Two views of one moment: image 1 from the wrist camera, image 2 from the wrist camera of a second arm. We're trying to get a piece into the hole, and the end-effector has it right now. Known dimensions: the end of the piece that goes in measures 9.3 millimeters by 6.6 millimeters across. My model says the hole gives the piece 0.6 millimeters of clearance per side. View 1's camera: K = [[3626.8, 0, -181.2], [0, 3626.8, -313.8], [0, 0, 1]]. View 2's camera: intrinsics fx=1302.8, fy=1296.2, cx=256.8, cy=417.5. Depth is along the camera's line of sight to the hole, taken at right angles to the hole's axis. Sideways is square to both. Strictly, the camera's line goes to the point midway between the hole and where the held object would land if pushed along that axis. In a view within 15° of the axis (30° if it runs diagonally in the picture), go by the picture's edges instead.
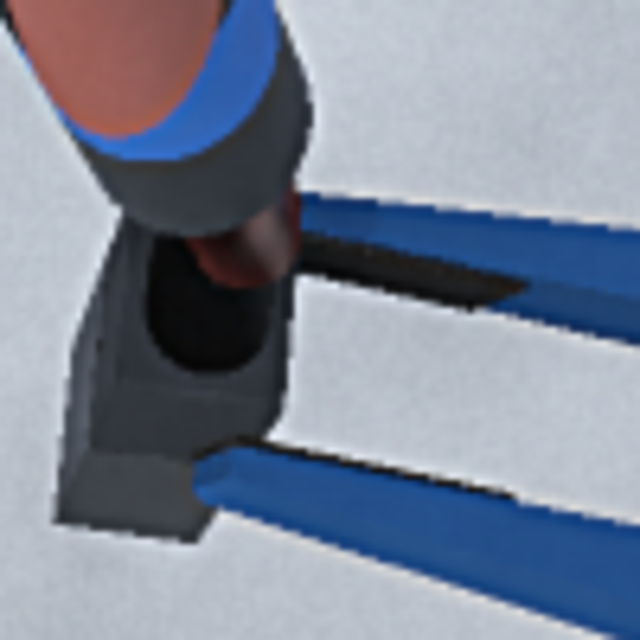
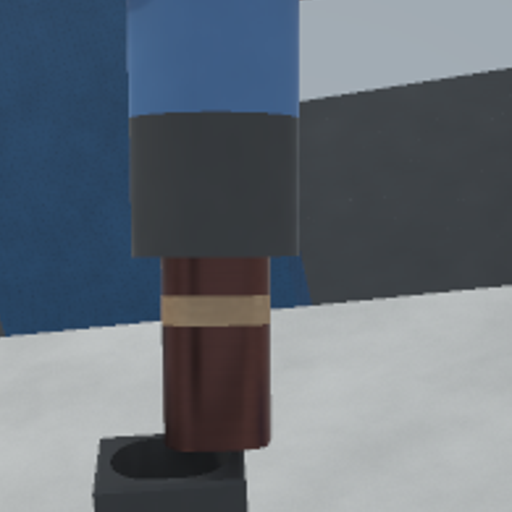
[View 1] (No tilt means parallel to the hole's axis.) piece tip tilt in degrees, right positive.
18
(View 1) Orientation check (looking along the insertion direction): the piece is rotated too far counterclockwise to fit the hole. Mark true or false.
True
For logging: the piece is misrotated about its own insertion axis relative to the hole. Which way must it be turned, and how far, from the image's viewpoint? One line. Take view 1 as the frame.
clockwise 8 degrees
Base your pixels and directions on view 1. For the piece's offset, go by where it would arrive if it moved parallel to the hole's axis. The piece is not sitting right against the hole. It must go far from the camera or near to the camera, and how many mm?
Near to the camera, by 4.6 mm.
